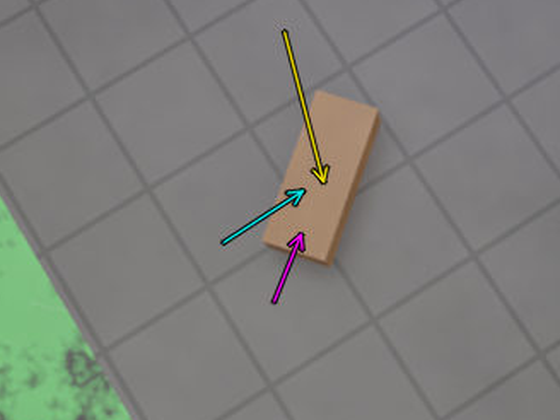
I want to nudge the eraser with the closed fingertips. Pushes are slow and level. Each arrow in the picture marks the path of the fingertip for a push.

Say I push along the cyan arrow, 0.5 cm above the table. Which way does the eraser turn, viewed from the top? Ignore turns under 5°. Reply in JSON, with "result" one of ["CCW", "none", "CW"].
{"result": "CCW"}
